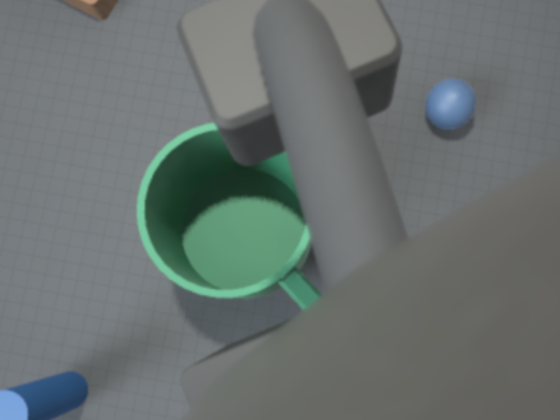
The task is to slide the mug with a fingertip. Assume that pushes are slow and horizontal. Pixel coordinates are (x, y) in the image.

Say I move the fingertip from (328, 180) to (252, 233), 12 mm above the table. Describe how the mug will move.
It slides along with almost no turn.
